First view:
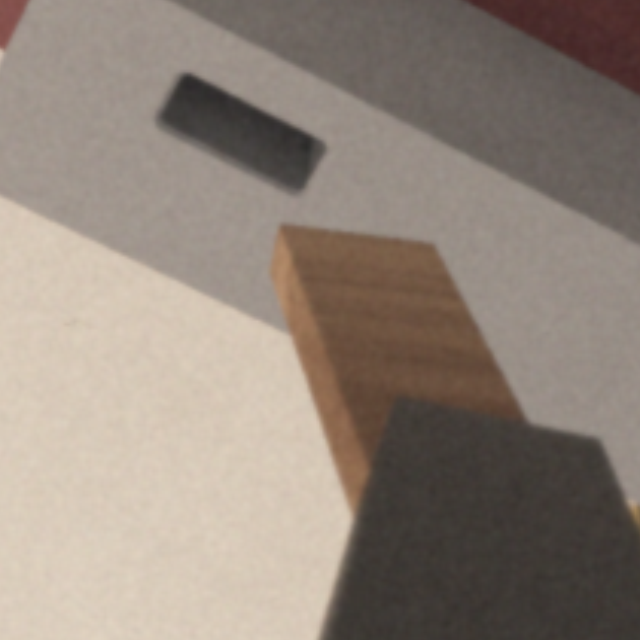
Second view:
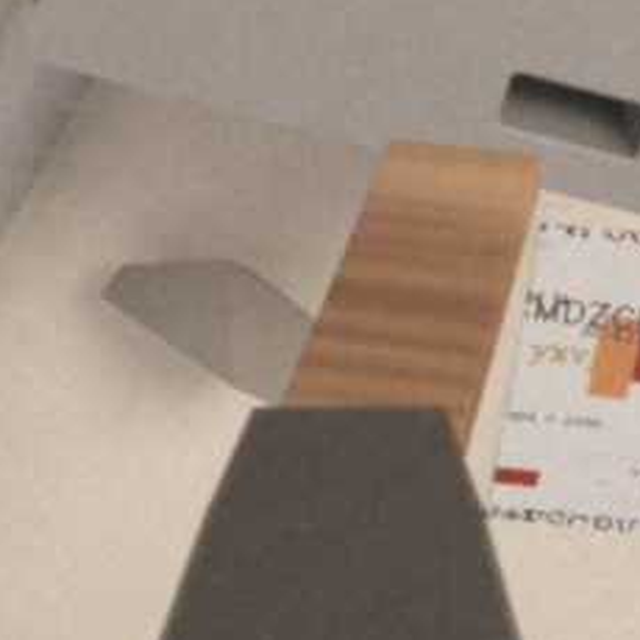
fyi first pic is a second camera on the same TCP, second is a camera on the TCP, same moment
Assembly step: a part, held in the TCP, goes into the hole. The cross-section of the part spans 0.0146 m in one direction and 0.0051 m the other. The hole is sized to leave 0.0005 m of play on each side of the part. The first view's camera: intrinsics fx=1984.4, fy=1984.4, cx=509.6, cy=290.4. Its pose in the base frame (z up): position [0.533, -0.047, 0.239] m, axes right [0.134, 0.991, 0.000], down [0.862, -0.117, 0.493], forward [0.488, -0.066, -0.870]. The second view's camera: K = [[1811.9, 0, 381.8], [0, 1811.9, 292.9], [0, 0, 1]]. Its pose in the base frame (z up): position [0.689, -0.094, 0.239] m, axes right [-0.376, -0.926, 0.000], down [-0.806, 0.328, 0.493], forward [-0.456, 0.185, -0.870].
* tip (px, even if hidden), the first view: (351, 256)
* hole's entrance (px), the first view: (243, 134)
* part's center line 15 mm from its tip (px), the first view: (382, 328)
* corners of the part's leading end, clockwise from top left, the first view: (282, 225), (429, 244), (419, 286), (273, 269)
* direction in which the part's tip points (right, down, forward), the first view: [-0.24, -0.42, 0.88]
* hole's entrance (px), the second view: (575, 118)
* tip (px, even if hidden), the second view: (465, 165)
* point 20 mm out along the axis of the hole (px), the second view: (595, 204)
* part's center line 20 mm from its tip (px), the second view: (423, 287)
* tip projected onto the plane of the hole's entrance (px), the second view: (459, 101)
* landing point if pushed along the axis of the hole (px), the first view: (362, 180)
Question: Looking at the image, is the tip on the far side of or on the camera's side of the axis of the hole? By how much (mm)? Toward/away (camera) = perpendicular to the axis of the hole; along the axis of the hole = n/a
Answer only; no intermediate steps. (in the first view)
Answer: 2.1 mm to the far side
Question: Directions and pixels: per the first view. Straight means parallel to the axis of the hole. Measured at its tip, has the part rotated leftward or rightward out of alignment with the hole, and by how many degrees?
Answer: Leftward, 13°
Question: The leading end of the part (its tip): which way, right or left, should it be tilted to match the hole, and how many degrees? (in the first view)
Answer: Right, 13°
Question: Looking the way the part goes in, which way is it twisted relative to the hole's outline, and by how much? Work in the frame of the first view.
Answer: Counterclockwise, 16°
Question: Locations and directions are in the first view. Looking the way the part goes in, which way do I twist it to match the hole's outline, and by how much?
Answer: Clockwise, 16°
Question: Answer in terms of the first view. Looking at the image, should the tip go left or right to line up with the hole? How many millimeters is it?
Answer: 12.1 mm left
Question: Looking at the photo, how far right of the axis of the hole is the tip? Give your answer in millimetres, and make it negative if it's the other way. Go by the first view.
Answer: 12.1
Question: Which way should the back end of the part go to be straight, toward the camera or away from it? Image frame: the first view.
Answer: Away from the camera, by 7°.
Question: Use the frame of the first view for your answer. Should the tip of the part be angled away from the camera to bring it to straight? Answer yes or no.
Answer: no
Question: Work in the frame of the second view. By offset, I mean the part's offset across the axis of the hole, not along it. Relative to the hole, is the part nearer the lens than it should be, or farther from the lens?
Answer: Nearer
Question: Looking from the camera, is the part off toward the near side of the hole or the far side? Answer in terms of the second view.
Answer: Near side
